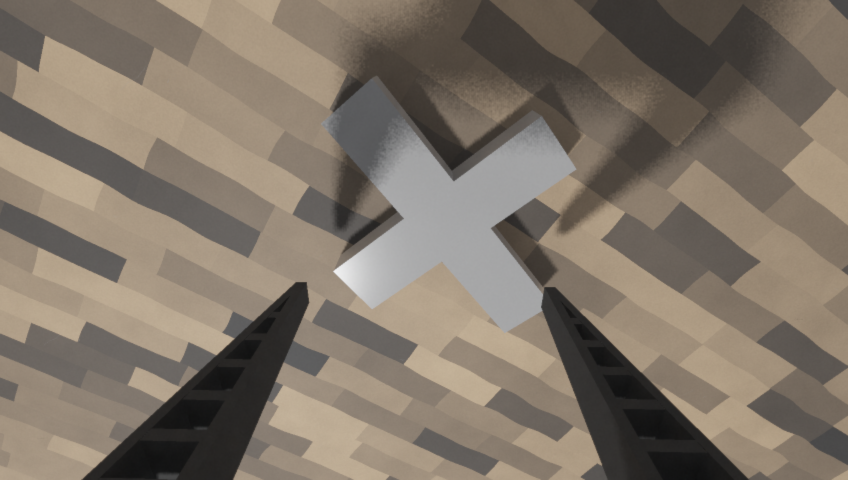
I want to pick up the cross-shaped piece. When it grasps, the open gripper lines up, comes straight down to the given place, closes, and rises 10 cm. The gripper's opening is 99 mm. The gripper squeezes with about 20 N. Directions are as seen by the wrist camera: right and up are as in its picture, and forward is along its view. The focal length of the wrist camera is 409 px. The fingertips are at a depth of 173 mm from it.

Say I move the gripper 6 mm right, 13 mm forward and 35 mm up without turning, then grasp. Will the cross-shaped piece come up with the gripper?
Yes
